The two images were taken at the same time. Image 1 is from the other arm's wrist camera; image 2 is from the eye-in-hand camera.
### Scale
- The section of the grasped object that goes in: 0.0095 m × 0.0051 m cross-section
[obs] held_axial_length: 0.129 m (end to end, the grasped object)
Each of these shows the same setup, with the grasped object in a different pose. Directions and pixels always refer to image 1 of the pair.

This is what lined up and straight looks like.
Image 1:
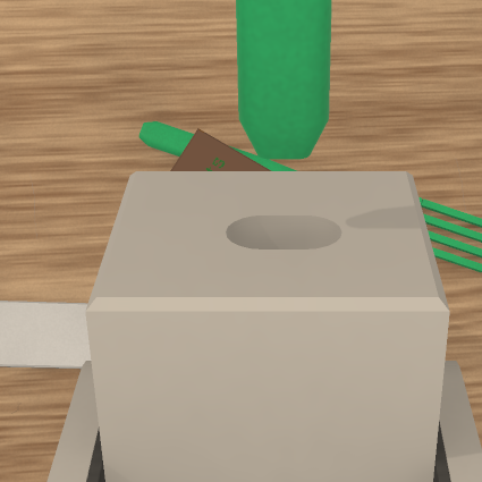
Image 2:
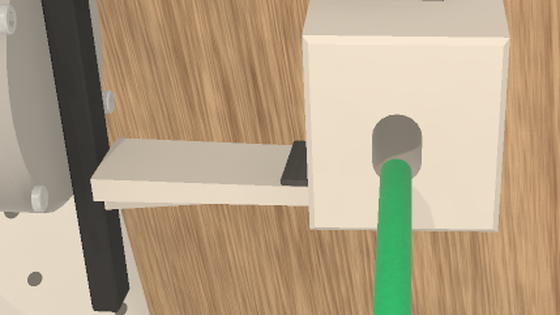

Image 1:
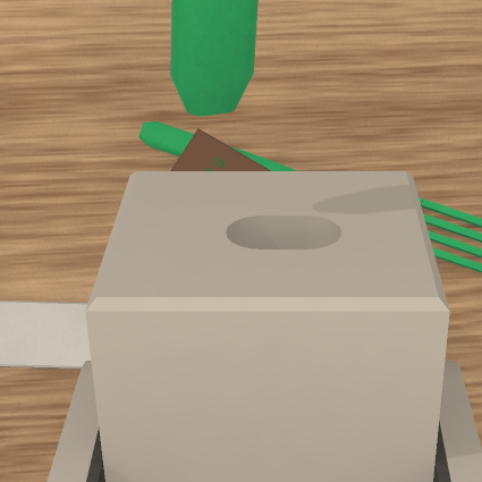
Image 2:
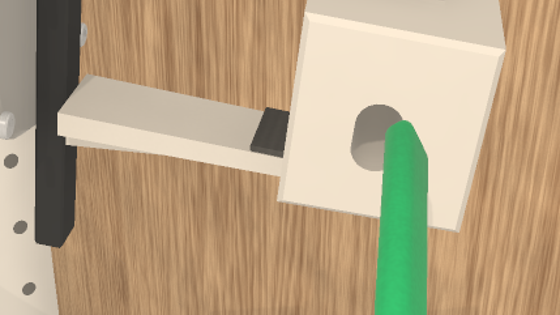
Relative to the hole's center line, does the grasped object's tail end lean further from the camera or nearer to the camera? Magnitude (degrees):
0.2° further
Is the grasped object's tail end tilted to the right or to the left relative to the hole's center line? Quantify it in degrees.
4.4° right
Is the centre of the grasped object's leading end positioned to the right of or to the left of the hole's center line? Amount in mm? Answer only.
7.7 mm left
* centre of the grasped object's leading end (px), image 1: (210, 109)

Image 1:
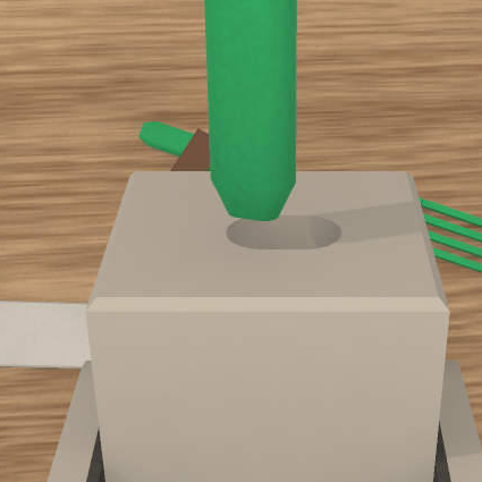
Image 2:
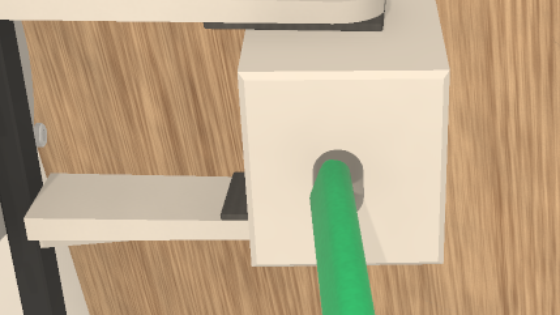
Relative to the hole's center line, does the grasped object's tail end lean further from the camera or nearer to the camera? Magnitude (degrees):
4.1° further
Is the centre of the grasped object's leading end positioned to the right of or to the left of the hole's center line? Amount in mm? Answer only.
3.3 mm left
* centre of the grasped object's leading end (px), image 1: (253, 214)

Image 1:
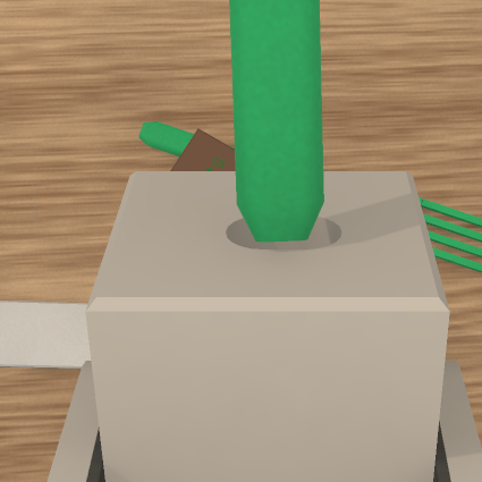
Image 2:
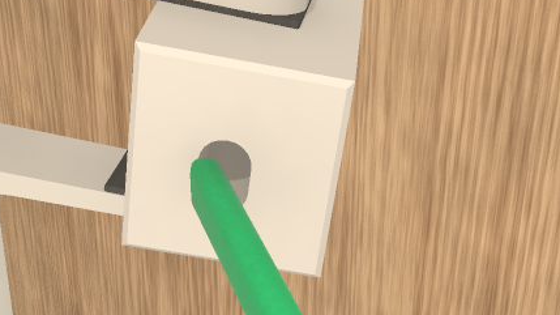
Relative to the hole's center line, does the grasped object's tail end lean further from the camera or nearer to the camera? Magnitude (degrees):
21.8° further
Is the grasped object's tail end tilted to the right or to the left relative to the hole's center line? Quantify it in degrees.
1.6° left
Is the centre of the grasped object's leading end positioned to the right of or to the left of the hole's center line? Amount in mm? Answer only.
0.2 mm left
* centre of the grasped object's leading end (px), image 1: (281, 240)

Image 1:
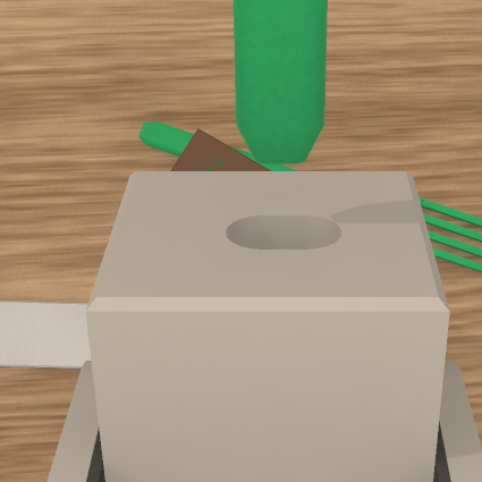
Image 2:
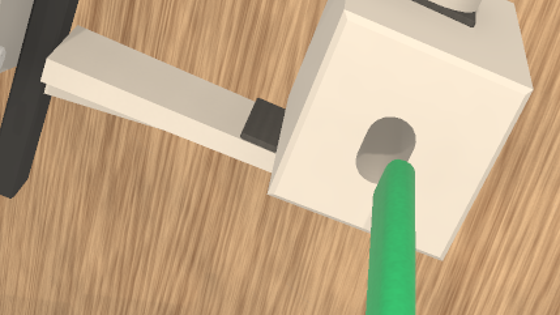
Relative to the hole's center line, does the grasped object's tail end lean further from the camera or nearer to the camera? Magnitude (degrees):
0.1° nearer
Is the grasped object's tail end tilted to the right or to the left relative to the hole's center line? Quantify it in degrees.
0.1° right
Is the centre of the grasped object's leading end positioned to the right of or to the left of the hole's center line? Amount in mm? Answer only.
0.4 mm left
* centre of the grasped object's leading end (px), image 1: (280, 158)

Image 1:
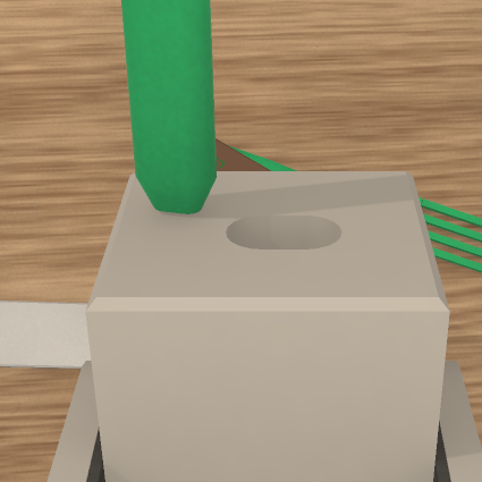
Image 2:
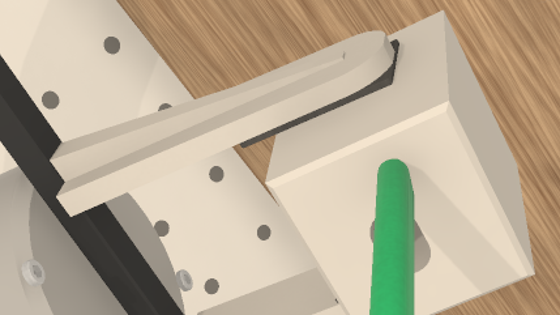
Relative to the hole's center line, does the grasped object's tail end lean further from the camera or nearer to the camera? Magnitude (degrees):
0.0°
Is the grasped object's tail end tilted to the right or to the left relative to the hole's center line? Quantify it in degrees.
0.0°
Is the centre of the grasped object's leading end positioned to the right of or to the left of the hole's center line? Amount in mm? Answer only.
11.9 mm left
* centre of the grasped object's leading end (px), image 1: (177, 207)
